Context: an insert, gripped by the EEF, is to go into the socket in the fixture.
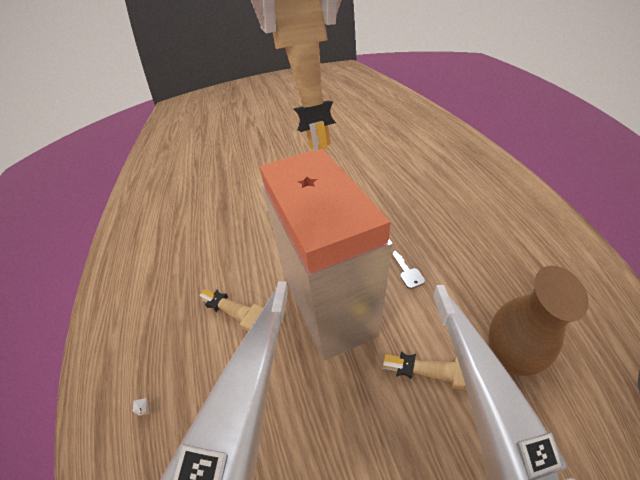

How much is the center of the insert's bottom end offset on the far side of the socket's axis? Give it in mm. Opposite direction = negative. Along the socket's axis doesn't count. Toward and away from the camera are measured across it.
-9
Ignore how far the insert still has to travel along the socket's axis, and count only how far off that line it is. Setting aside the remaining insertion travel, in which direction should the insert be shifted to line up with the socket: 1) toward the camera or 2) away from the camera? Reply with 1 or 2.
2
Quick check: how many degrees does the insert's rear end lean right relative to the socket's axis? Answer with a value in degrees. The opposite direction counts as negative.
-4
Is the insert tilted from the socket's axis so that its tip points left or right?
Right
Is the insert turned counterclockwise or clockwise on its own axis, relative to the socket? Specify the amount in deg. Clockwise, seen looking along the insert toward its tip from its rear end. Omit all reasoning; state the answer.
0°
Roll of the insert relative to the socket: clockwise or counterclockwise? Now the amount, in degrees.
0°
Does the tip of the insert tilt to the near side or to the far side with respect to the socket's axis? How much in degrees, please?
Near side, 10°
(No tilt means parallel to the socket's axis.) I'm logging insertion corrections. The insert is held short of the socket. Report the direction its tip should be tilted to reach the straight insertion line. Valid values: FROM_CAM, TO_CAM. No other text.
FROM_CAM
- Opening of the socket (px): (307, 182)
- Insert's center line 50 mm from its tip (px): (304, 56)
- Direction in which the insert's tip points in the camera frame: [0.16, 0.80, 0.57]
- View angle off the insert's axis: 72°
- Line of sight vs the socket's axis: 56°
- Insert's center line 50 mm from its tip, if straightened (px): (311, 57)
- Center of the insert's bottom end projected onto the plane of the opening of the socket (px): (324, 189)
